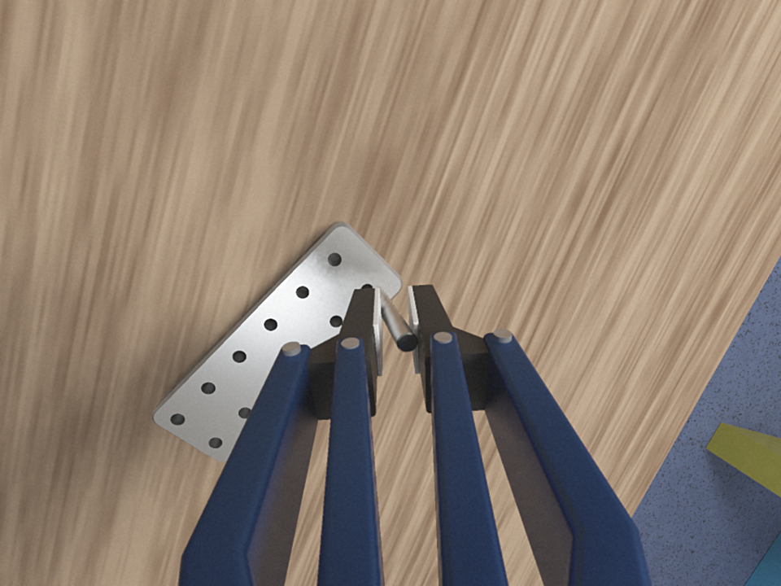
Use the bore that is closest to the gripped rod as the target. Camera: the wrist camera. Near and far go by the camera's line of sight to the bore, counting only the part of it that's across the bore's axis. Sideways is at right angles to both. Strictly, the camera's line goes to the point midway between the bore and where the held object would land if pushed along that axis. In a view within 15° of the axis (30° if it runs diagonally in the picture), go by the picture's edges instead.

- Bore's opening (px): (367, 290)
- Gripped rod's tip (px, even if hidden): (377, 292)
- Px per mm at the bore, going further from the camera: 1.9
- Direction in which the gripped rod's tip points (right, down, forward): [-0.20, -0.26, 0.95]
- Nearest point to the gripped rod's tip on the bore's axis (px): (374, 304)
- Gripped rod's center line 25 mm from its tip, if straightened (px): (387, 310)
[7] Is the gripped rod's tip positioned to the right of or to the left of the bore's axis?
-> Right
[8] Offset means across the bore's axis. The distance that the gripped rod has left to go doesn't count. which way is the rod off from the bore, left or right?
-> right
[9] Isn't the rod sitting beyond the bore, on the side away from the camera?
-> No
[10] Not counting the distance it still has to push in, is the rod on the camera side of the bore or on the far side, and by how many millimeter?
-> On the camera side, 4.1 mm.
